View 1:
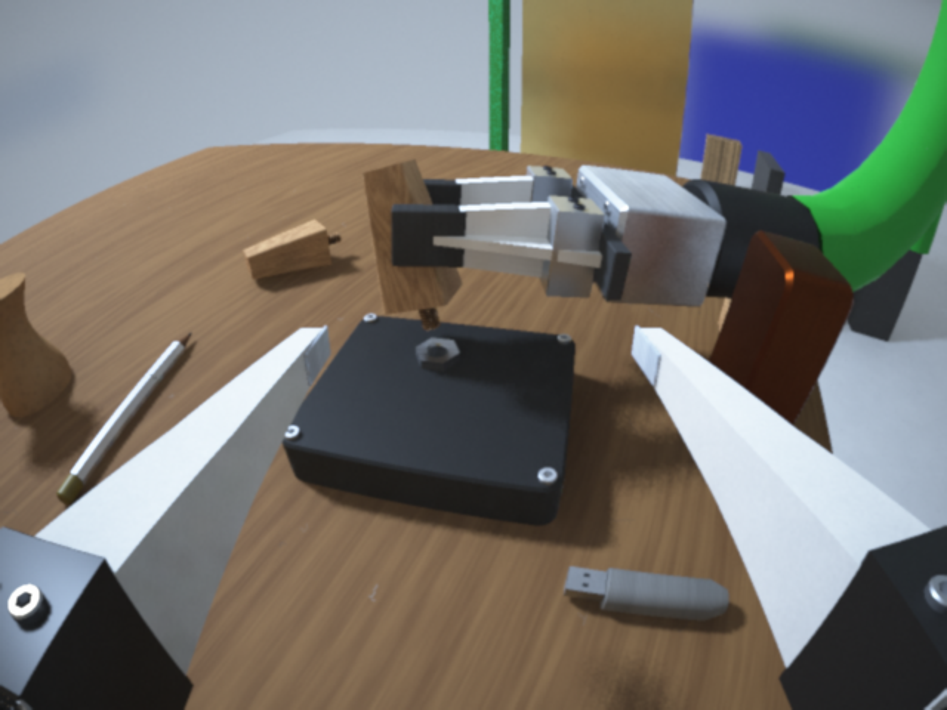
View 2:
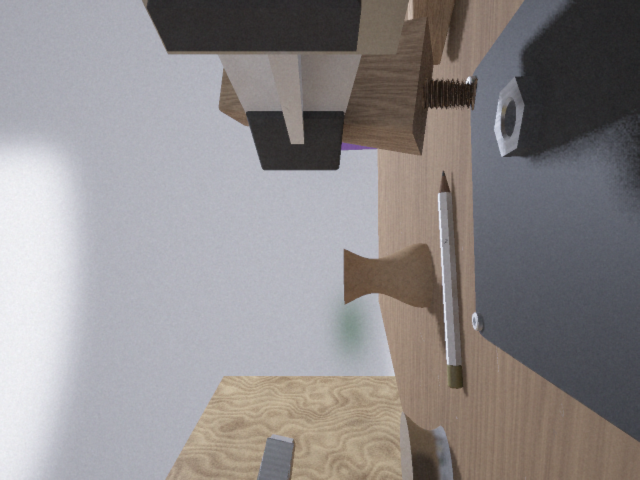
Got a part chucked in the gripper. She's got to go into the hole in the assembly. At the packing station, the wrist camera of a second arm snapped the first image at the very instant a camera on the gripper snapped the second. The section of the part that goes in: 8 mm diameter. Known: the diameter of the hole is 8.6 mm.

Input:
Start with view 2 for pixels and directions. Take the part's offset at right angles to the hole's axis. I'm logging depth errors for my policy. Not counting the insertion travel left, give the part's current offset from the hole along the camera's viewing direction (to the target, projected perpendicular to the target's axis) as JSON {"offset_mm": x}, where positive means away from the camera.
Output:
{"offset_mm": 6.2}

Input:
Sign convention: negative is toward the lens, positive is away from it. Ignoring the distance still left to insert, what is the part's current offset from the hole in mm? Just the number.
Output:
6.2

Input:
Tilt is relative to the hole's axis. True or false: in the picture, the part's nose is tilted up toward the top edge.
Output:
False

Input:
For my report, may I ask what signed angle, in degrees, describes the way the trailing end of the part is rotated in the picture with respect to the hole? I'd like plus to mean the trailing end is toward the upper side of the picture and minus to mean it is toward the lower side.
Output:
+3.7°

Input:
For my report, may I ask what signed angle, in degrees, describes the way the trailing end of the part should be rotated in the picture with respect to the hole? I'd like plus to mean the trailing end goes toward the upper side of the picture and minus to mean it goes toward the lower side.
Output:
-3.7°

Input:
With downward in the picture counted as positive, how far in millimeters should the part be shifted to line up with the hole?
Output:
+6.0 mm

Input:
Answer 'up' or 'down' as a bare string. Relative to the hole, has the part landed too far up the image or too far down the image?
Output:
up

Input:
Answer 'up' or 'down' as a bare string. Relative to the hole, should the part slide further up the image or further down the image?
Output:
down

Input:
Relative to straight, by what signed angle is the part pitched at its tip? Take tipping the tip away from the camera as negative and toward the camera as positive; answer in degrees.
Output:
+16.4°
